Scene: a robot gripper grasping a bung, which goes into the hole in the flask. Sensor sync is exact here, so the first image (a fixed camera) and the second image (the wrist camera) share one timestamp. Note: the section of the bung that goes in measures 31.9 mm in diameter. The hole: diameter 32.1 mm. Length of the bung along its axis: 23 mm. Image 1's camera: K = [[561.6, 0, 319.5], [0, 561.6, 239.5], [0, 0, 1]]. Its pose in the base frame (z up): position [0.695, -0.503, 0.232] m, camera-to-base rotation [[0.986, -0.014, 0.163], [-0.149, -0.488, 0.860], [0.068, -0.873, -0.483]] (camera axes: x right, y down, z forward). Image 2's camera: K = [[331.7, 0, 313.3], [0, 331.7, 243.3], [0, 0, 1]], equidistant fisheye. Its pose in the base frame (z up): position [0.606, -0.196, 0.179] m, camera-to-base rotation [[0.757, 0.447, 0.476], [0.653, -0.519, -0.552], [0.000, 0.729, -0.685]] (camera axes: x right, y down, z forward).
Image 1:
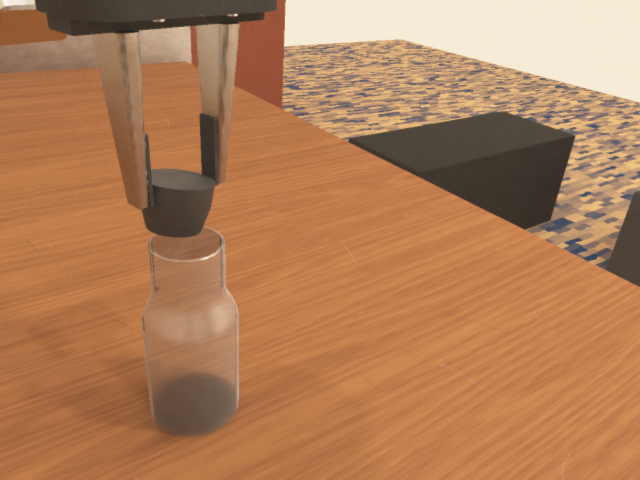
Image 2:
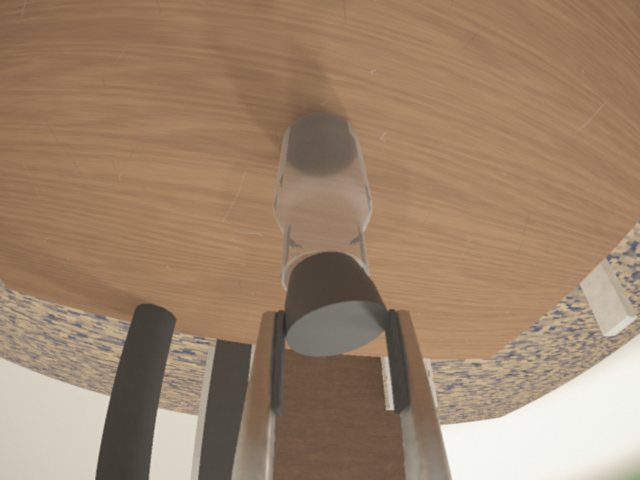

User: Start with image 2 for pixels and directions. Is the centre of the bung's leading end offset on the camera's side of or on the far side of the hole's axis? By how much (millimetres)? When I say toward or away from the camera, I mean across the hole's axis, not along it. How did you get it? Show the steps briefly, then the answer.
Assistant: Image 2: leading end at [324, 276], hole at [325, 280]
Image 1: leading end at [173, 227], hole at [186, 241]
Let g be the gap along the axis, d the offset away from image 2's camera, and s the offset to the right in image 2
s ≈ -0.2 mm
In image 2 it looks -1.6 mm out along the axis: 0.8 g + 0.6 d = -1.6
In image 1 it looks 7.0 mm out along the axis: 0.87 g - 0.38 d + 0.31 s = 7.0
Solving: g = 4.4 mm, d = -8.5 mm
Answer: camera's side, 8.5 mm
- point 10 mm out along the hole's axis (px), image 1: [185, 222]
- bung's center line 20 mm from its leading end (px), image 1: [177, 186]
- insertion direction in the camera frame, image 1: [-0.07, 0.87, 0.48]
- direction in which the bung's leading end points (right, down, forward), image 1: [-0.16, 0.93, 0.34]
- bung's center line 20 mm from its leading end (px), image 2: [336, 323]
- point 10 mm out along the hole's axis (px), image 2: [325, 302]
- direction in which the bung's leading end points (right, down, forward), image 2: [-0.18, -0.70, 0.69]
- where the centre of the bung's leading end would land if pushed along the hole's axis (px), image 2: [324, 266]
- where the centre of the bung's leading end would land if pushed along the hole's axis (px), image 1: [174, 235]
